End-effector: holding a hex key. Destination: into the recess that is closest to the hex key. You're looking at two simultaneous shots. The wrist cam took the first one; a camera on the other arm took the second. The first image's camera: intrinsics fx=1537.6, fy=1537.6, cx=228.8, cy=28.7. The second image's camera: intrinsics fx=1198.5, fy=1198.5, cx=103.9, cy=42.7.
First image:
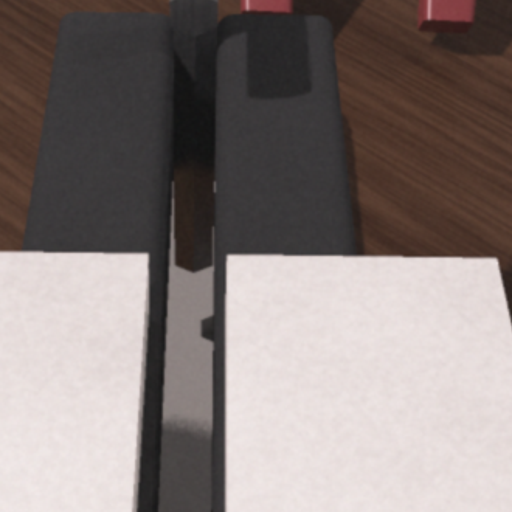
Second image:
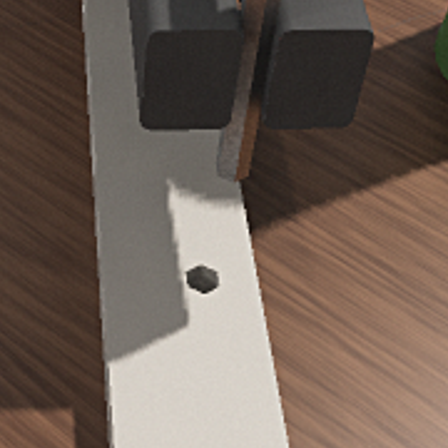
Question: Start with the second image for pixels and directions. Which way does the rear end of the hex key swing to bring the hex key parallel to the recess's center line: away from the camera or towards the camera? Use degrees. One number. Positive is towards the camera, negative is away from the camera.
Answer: -3
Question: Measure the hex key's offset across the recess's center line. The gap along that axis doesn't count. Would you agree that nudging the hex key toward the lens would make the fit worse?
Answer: No
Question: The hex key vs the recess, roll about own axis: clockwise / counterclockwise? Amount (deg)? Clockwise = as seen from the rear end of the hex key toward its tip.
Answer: 0 degrees
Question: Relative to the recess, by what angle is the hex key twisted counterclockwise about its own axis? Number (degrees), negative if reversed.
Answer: 0
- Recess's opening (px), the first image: (220, 328)
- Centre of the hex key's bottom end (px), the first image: (193, 260)
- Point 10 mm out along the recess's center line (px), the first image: (220, 275)
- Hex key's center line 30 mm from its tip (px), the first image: (195, 60)
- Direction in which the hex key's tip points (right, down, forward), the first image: [-0.02, 0.84, 0.55]
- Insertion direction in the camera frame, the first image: [-0.01, 0.81, 0.58]
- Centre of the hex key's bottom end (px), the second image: (231, 170)
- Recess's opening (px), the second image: (202, 279)
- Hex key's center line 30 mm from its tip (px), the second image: (255, 30)
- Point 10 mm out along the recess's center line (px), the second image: (209, 239)
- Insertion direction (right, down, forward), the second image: [-0.05, 0.76, 0.65]
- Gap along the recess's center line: 18.9 mm
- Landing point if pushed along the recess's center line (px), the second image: (218, 248)
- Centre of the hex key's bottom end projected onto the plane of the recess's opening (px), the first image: (195, 364)
